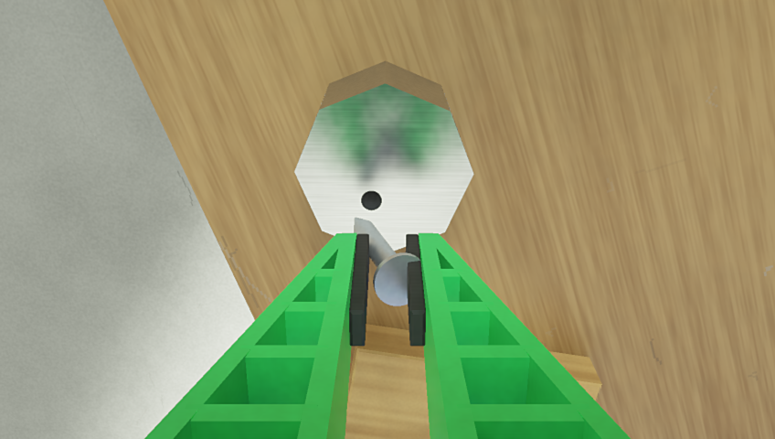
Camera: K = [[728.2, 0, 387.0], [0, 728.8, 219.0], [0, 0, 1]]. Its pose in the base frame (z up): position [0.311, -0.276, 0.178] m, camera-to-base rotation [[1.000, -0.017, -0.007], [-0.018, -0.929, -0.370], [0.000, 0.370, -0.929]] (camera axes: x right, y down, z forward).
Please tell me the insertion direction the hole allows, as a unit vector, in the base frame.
[0.00, 0.00, -1.00]
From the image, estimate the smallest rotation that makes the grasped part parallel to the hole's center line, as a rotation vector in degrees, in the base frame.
[0, -17, 0]
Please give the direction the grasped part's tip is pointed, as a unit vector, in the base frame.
[-0.30, 0.01, -0.95]
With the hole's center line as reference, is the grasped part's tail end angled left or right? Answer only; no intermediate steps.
right
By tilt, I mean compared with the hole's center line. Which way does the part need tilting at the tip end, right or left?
Right
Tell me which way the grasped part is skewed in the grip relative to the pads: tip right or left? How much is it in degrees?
left, 17.4 degrees
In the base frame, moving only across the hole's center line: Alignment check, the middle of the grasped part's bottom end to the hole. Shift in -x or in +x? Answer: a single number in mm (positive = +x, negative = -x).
3.1
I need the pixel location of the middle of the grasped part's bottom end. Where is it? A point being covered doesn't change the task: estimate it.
(355, 218)
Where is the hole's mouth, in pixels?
(371, 200)
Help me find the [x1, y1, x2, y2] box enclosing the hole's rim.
[360, 190, 382, 210]
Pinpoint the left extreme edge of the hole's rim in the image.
(360, 199)
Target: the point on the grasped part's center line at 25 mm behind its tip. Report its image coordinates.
(392, 268)
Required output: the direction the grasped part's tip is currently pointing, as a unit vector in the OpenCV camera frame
[-0.30, -0.35, 0.89]
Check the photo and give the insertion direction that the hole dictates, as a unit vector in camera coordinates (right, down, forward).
[0.00, -0.37, 0.93]
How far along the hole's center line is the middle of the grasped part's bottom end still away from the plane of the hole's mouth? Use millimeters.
9.8 mm
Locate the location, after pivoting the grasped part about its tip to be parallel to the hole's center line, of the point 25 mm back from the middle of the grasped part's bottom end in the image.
(349, 271)
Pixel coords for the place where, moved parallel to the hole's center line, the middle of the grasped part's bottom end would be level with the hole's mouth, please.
(357, 201)
